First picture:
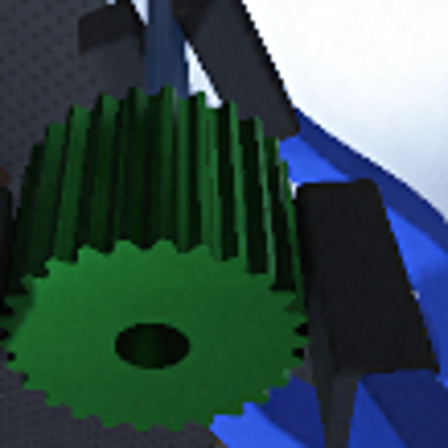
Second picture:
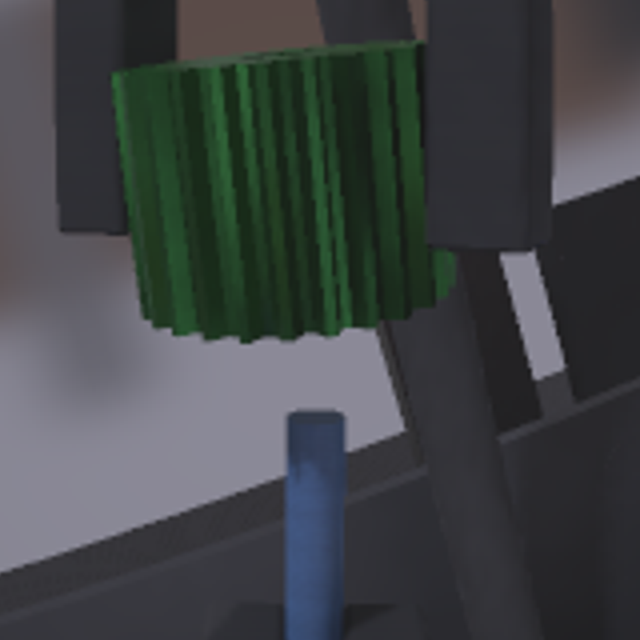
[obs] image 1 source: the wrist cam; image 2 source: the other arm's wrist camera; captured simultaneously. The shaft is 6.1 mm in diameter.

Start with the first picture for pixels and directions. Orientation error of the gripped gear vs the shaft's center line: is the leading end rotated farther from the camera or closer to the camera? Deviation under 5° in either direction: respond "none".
Closer

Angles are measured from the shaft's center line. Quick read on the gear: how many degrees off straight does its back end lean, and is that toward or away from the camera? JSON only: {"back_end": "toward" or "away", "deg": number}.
{"back_end": "away", "deg": 9}

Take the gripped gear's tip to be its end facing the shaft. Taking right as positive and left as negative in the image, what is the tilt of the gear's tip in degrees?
2°

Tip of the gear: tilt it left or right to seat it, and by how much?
Left by 2°

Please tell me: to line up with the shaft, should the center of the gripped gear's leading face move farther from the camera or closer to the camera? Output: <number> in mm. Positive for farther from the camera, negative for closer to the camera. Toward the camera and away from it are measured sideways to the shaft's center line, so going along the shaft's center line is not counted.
-1
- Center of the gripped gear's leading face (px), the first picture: (157,191)
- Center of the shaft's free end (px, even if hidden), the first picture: (169,128)
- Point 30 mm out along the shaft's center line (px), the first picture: (175,274)
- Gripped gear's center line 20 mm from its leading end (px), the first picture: (153,322)
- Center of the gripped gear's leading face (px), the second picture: (296,291)
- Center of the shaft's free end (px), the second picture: (315,416)
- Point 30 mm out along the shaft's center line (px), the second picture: (317,116)
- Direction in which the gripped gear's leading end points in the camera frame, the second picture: [0.09, 0.96, 0.27]
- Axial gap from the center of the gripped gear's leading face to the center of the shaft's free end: 13 mm
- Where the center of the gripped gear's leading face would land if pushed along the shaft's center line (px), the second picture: (296,417)
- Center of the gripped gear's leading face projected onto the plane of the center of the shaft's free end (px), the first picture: (156,135)

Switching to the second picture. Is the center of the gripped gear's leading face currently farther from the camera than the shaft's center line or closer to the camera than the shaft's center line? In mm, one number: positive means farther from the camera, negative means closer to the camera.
0
